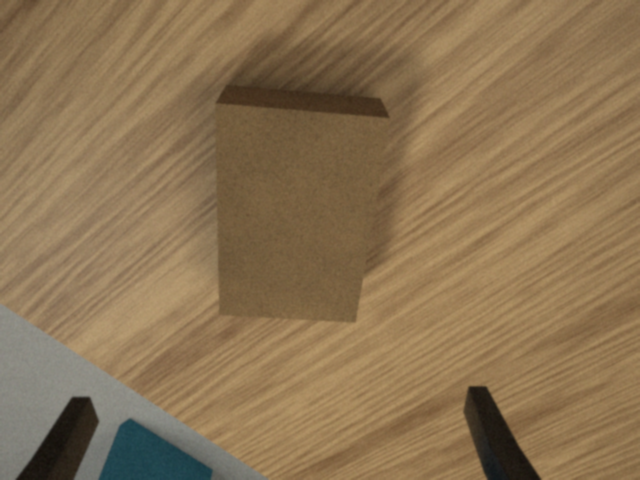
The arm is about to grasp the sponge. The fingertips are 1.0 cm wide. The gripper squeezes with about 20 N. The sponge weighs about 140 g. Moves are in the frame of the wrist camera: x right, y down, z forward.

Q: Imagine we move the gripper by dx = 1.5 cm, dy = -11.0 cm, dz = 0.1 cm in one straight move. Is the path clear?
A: Yes.
